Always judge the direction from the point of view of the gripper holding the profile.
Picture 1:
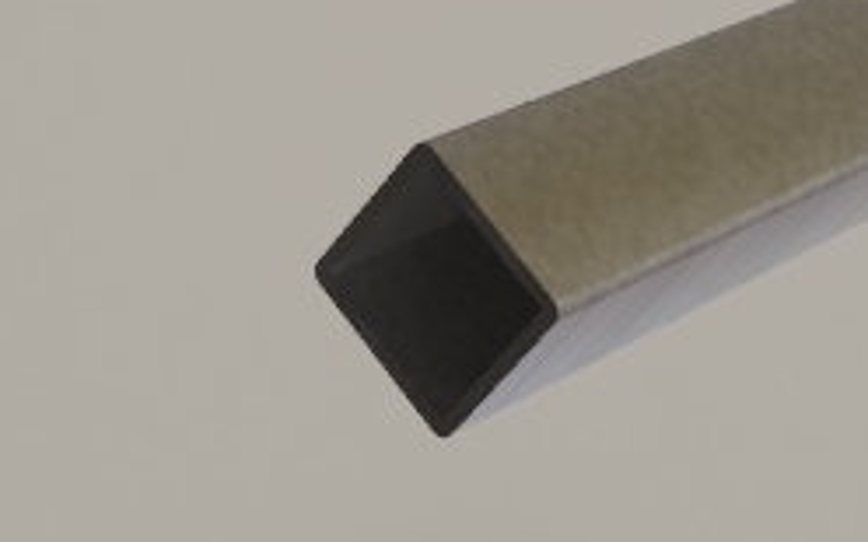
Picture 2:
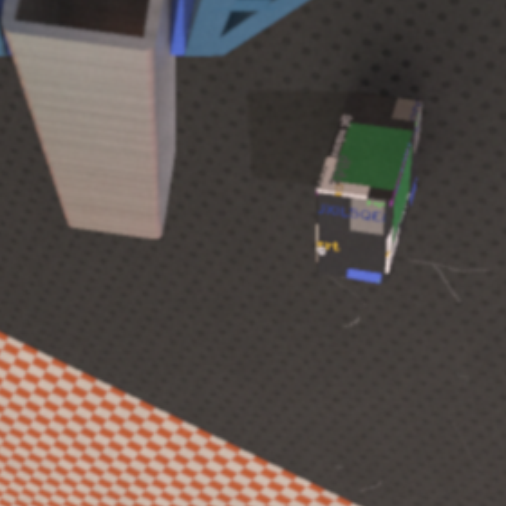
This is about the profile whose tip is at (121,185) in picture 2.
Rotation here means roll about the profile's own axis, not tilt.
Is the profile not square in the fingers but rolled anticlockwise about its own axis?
no
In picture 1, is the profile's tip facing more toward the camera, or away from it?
toward
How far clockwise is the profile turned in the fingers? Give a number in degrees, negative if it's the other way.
9
